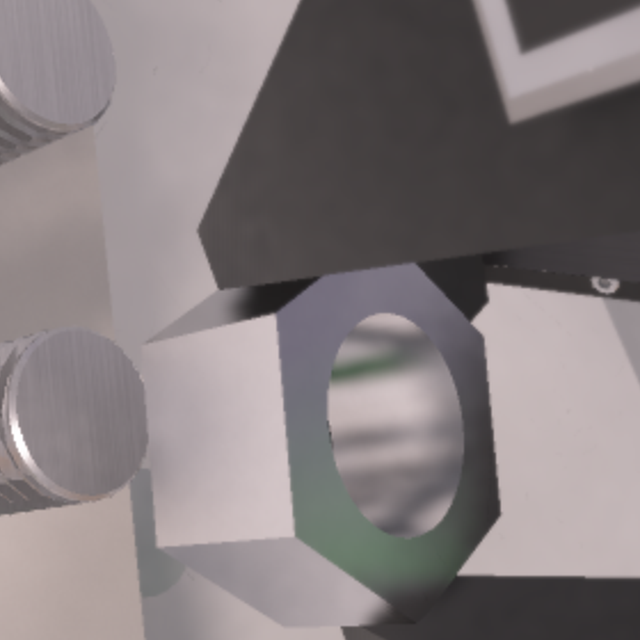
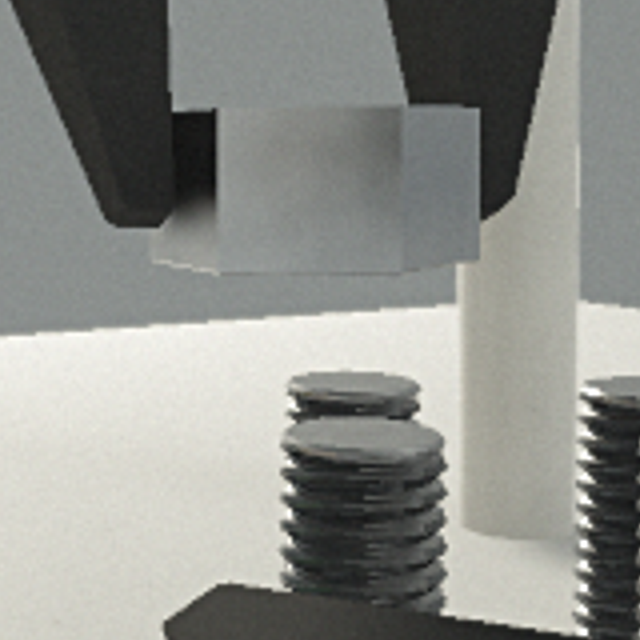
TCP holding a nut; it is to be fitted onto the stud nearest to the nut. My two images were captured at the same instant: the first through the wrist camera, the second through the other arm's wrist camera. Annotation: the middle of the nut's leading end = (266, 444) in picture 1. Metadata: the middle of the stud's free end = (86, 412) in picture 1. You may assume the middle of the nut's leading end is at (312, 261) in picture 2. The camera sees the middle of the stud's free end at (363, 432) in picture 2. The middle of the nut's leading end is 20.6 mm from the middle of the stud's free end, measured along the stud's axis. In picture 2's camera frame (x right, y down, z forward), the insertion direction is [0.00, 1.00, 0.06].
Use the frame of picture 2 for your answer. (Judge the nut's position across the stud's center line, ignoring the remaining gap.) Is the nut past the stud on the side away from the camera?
No
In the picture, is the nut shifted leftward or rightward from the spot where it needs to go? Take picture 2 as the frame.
It's shifted leftward.
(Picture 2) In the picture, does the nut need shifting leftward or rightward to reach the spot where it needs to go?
It needs shifting rightward.
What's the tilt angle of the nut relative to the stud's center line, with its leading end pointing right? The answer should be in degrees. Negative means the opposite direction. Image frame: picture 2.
+1
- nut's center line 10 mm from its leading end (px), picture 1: (342, 433)
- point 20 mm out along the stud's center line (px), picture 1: (216, 385)
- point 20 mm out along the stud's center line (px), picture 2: (364, 263)
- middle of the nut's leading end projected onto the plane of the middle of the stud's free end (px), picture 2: (311, 441)
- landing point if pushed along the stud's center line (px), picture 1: (132, 466)
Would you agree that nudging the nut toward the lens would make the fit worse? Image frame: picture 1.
No
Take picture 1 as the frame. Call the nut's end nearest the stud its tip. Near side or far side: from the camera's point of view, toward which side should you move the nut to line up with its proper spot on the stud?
Near side
